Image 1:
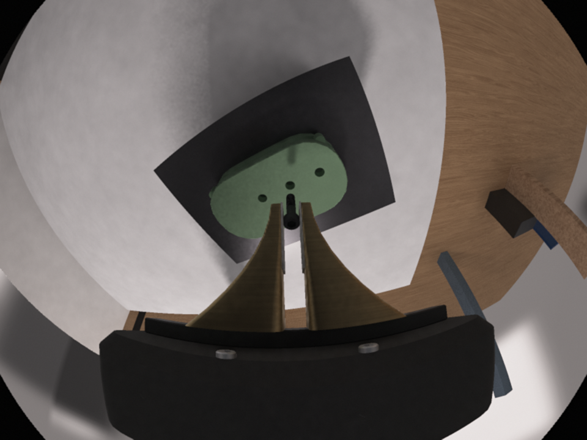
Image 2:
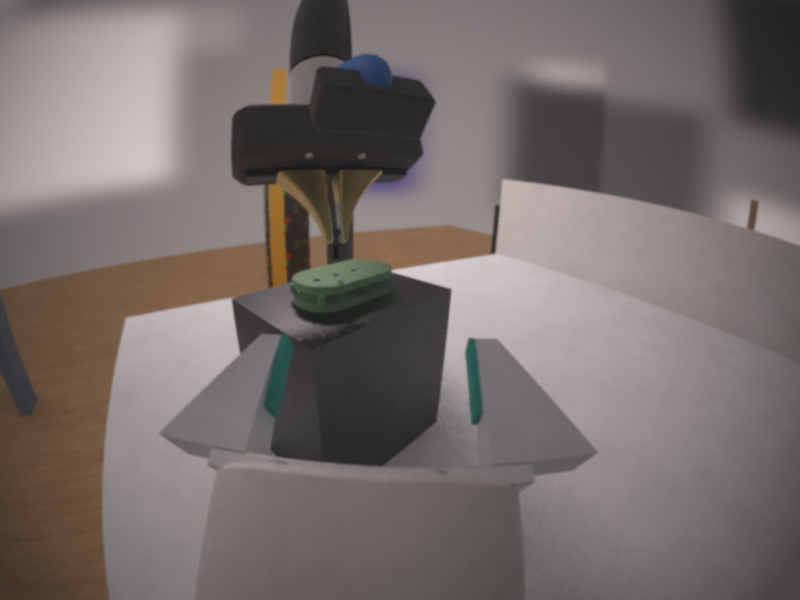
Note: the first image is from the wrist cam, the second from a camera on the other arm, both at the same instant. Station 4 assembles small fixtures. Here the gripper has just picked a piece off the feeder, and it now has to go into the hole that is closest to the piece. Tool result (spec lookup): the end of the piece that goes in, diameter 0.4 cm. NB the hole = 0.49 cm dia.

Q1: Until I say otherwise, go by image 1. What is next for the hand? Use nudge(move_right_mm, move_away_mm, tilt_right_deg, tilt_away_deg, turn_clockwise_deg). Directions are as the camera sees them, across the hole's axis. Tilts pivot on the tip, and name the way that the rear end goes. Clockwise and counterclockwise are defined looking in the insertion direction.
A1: nudge(0.0, 0.0, 0, 0, 0)

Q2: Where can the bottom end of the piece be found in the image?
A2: [290, 197]

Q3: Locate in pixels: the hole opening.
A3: [290, 185]

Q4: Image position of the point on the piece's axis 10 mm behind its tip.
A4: [291, 209]

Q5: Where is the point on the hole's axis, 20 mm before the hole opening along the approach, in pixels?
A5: [291, 208]

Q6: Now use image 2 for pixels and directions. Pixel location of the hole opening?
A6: [336, 275]

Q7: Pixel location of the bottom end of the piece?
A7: [335, 258]

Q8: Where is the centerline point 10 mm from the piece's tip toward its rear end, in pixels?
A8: [335, 243]

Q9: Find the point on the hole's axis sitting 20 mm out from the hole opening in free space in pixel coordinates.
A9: [335, 245]

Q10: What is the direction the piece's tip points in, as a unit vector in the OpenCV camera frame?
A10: [-0.04, 0.94, 0.34]

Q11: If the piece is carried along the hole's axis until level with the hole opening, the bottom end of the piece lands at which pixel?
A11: [336, 275]

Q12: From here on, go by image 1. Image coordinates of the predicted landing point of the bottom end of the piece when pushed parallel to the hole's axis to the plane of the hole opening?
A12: [290, 185]
